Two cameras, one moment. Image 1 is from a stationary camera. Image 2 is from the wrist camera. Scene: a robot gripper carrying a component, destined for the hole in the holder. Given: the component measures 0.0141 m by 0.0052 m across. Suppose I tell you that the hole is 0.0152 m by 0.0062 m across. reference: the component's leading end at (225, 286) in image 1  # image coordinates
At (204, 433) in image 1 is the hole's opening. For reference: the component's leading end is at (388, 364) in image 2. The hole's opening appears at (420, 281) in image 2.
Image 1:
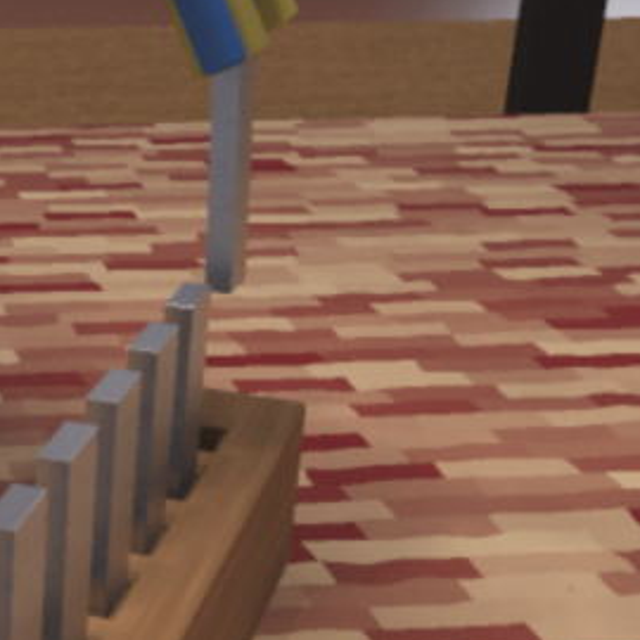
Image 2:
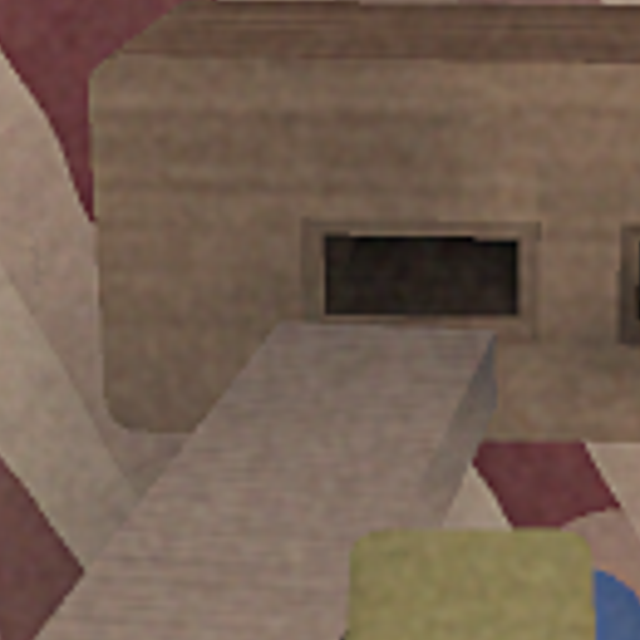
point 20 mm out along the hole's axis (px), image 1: (212, 341)
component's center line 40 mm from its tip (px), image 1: (234, 79)
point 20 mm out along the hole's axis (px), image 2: (400, 345)
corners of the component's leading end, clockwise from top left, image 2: (279, 321), (496, 329), (496, 407), (283, 398)
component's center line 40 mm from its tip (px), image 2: (237, 613)
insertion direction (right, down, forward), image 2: [0.04, -0.39, 0.92]
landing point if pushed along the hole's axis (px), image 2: (421, 259)
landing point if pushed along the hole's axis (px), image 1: (212, 434)
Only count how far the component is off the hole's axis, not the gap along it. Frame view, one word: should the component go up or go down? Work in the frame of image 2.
down
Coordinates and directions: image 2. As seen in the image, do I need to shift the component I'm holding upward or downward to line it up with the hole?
downward
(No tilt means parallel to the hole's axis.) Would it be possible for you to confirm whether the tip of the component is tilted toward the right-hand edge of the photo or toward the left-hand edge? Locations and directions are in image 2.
It is tilted toward the right-hand edge.
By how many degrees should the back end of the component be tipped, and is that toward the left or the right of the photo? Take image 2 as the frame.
6°, toward the right.
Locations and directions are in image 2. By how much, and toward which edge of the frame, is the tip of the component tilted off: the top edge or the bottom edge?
4° toward the top edge
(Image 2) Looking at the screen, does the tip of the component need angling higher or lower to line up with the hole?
Lower
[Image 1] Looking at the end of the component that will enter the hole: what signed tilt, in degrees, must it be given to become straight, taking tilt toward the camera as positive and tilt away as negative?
-7°
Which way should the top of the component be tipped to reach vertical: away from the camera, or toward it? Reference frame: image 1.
toward
